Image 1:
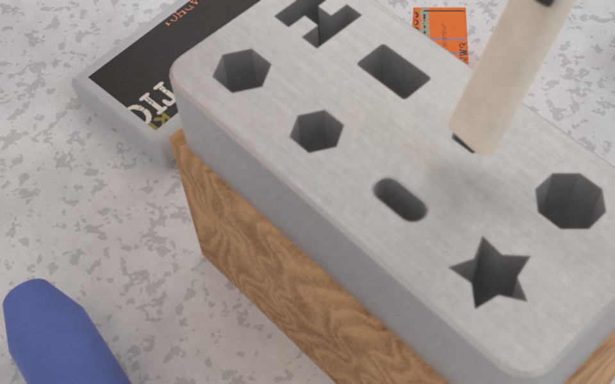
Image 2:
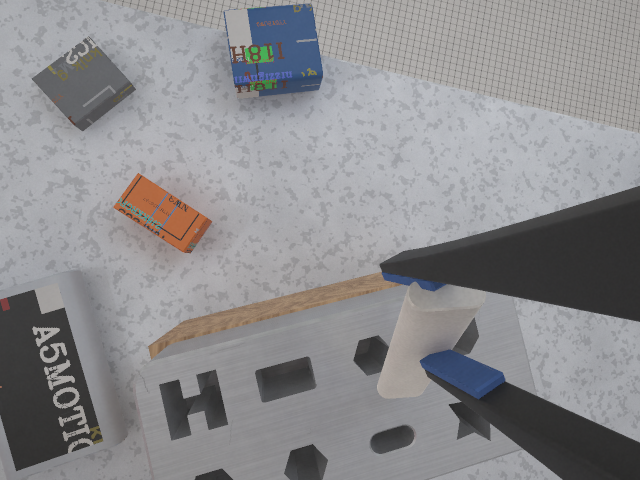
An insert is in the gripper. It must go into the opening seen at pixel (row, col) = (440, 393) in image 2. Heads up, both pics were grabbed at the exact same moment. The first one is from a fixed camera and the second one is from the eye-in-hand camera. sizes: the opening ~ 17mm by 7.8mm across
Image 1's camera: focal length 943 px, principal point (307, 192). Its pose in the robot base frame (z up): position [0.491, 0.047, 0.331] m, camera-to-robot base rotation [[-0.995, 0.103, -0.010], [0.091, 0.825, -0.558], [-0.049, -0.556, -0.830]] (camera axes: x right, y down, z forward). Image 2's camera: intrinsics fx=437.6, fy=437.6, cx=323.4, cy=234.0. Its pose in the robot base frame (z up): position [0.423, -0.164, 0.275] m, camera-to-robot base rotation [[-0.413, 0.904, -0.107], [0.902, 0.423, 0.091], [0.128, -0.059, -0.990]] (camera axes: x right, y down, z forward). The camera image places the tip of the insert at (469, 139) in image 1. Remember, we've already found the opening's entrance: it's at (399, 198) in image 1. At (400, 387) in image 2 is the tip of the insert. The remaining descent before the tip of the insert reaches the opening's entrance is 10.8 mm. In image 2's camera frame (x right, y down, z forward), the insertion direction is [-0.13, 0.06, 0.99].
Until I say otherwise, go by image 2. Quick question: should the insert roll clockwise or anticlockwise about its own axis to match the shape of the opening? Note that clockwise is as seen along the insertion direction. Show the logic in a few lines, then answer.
Across its leading end, its midline runs from (378, 388) to (422, 385)
Matched to the opening, that would run from (379, 393) to (421, 381)
So it's rolled about 11° clockwise
=> Anticlockwise
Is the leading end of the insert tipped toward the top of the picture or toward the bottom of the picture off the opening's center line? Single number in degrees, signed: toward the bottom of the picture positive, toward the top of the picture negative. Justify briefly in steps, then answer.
Leading end at (400, 387)
50 mm back along its center line: (425, 335)
If it were straight, that would be at (464, 448)
The difference has a component of 104.6 px toward the top of the picture
At about 4.17 px/mm, that's 104.6 / 4.17 = 25.1 mm
Its tail end leans asin(25.1 / 50) = 30° that way, so its leading end points toward the bottom of the picture
=> +30
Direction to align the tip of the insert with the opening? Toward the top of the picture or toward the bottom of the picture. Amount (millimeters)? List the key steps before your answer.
Leading end at (400, 387), opening at (393, 440)
Gap along the axis ≈ 10.8 mm
Pushed straight in, it lands at (391, 378)
Its miss has a component of 61.4 px toward the top of the picture
Scale that way ≈ 2.75 px/mm
Offset = 61.4 / 2.75 = 22.3 mm
=> 22.3 mm down
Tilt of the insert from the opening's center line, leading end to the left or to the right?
Right
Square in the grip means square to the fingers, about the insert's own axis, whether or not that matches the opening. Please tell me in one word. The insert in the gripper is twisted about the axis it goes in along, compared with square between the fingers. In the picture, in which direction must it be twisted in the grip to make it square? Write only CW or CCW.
CCW
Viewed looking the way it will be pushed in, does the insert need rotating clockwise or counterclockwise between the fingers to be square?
counterclockwise
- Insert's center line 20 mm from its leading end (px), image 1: (502, 77)
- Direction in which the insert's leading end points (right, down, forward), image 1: [-0.33, 0.79, 0.52]
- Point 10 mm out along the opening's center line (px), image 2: (401, 451)
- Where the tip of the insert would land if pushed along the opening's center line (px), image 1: (466, 162)
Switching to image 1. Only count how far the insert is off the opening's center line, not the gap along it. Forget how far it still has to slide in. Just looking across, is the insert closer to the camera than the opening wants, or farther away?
farther away
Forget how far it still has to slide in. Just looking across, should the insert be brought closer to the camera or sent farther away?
closer
